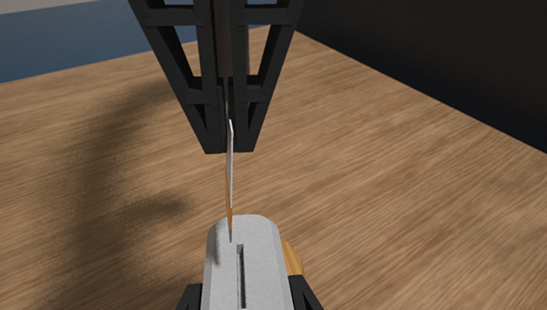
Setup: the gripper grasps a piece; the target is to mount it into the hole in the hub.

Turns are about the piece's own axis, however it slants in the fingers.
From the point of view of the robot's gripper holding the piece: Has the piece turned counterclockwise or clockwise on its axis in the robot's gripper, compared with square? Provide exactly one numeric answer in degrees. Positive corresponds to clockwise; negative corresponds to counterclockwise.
-4
